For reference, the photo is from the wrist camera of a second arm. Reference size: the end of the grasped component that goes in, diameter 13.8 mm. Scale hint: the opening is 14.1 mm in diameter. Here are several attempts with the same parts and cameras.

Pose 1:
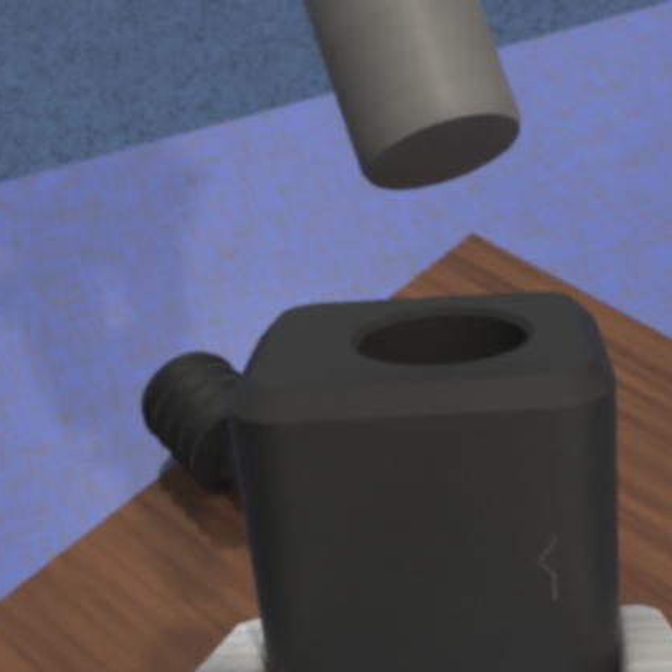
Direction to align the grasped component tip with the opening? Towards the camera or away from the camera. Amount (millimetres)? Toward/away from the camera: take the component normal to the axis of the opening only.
towards, 4.3 mm

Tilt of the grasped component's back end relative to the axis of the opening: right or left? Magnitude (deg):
left, 14°
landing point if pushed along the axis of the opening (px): (455, 317)

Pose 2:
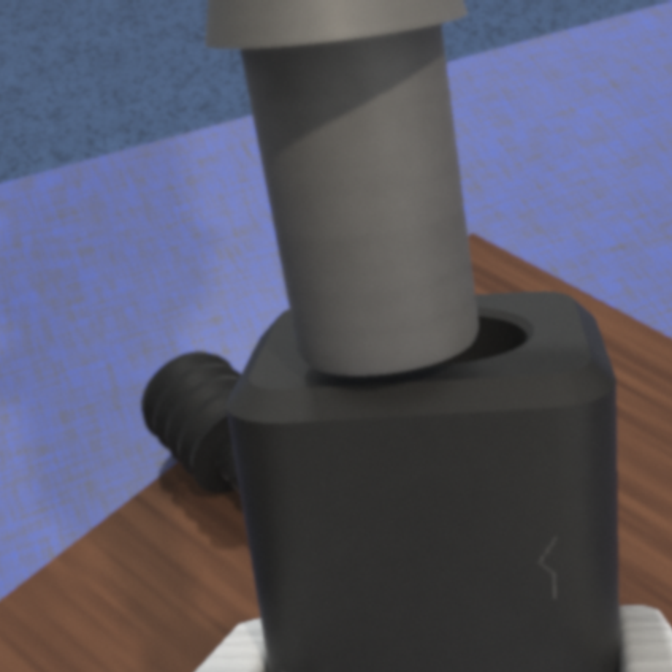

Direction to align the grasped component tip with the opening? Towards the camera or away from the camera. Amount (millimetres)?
away, 7.3 mm

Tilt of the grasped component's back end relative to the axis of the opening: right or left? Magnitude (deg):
left, 3°
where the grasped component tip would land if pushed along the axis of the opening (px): (392, 367)

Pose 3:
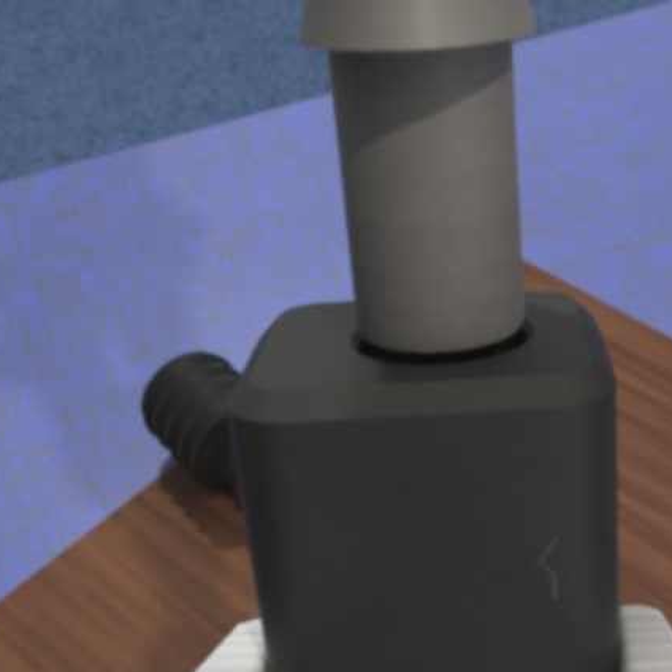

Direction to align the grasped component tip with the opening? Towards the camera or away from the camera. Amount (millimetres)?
0.0 mm

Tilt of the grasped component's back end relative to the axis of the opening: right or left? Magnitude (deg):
0°
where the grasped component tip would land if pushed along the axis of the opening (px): (442, 333)

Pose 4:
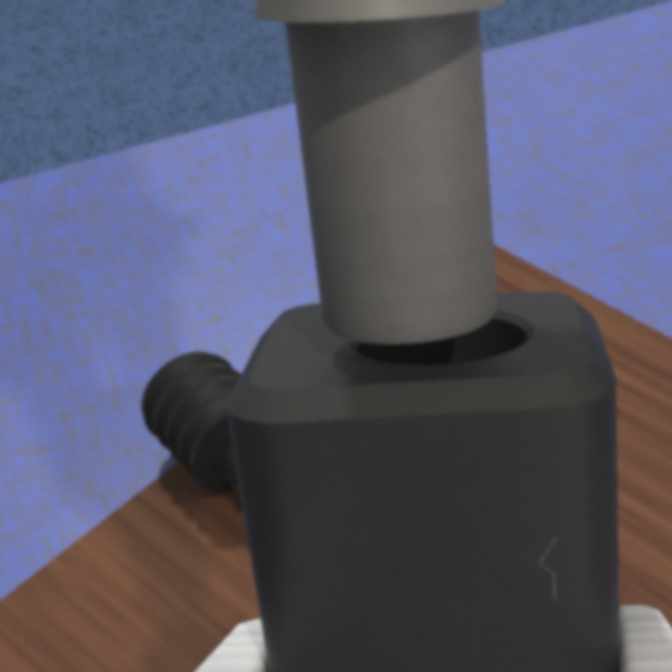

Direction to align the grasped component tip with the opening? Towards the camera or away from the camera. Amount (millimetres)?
away, 3.4 mm

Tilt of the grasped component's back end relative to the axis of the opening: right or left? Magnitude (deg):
0°
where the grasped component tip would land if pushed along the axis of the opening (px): (413, 349)

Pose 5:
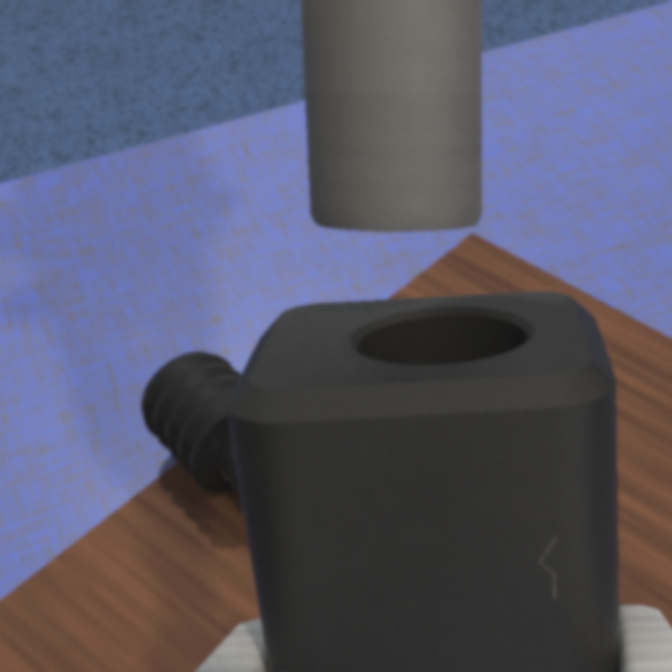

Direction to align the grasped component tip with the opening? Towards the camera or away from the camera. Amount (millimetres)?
towards, 2.0 mm

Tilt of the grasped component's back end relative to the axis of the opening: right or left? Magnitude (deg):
right, 4°
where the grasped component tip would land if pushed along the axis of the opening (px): (406, 329)

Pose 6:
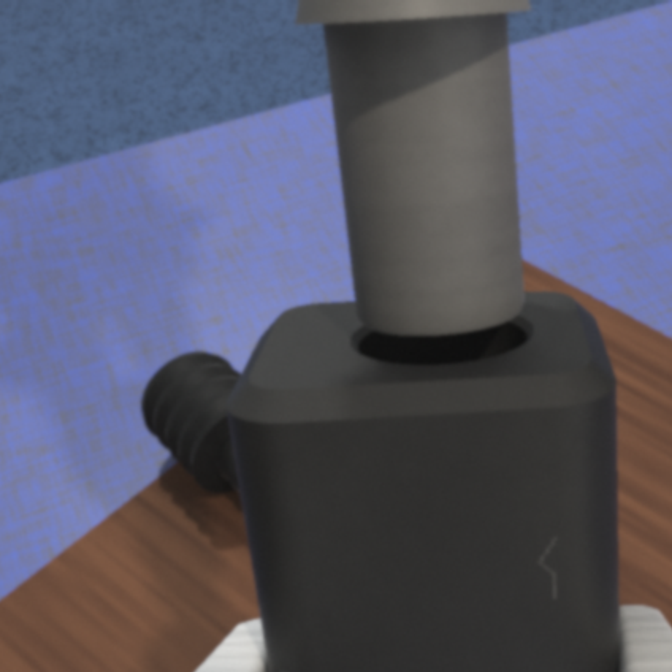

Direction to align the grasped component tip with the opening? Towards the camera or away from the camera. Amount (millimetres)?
away, 0.1 mm

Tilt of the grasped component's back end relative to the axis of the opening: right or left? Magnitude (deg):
left, 1°
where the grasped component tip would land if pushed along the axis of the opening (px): (443, 334)

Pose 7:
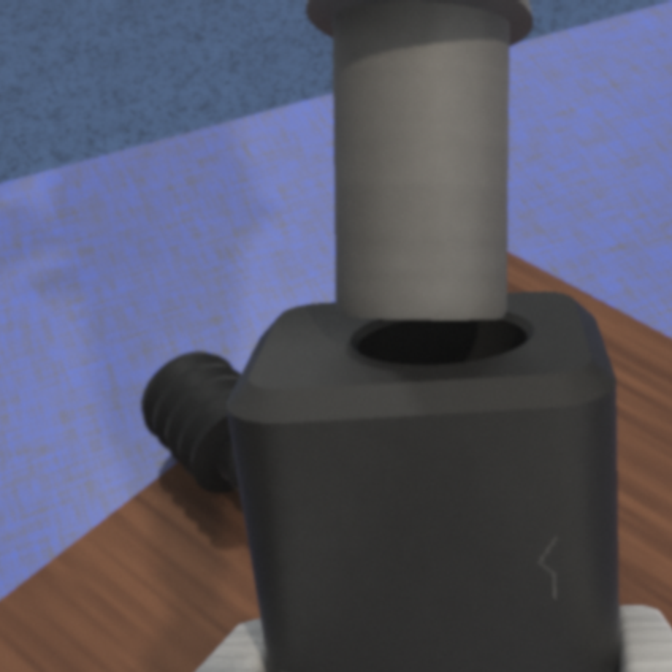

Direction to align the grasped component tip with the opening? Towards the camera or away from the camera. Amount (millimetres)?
away, 1.3 mm

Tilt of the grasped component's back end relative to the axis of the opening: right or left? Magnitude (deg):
right, 5°
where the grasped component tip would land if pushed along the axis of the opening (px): (423, 340)

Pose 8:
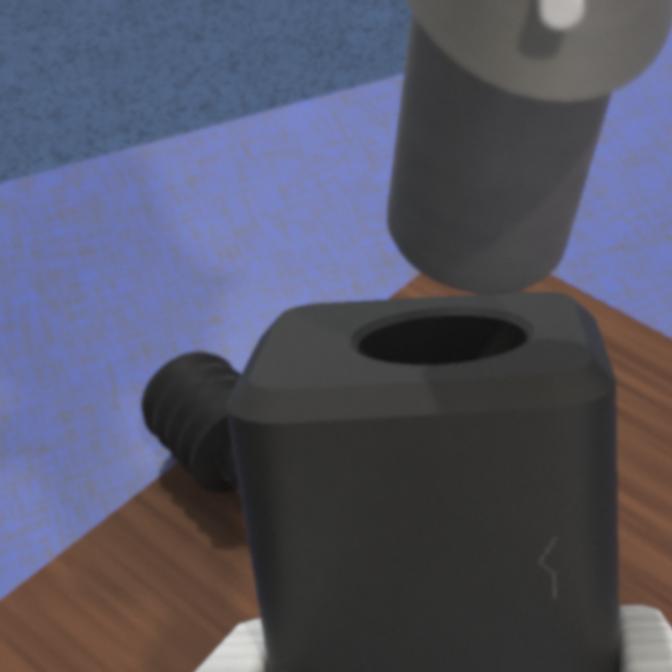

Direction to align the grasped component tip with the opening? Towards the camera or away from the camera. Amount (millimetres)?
away, 4.9 mm

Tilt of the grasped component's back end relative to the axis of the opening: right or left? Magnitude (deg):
right, 11°
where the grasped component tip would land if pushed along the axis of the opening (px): (483, 350)
